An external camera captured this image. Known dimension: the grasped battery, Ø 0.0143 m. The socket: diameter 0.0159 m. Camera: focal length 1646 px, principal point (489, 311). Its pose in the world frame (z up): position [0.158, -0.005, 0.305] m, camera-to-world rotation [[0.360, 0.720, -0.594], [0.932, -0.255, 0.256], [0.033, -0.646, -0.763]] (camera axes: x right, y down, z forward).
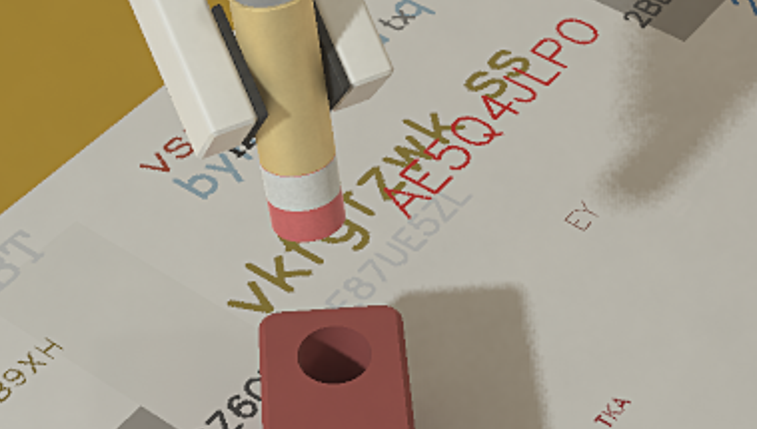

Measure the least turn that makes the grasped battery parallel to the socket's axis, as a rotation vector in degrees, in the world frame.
[-2, 12, 0]
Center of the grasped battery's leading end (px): (309, 221)
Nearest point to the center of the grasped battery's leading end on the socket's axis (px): (325, 215)
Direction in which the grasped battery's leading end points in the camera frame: [0.07, 0.77, 0.63]
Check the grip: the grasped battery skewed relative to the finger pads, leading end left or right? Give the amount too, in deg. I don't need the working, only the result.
0°
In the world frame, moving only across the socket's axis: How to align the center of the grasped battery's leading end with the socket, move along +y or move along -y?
+y
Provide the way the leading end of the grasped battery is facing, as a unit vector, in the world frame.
[0.20, 0.03, -0.98]
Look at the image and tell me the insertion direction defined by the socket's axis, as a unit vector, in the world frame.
[0.00, 0.00, -1.00]
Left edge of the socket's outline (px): (297, 357)
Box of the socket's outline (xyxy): [297, 326, 371, 384]
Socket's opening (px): (334, 354)
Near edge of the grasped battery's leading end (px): (309, 243)
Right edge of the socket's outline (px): (371, 352)
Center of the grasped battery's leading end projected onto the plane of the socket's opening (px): (319, 360)
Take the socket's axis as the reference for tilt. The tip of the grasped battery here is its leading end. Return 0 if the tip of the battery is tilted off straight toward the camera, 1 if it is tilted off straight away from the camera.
0
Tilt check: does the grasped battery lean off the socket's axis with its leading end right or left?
Right
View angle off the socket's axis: 39°
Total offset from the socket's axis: 3.6 mm
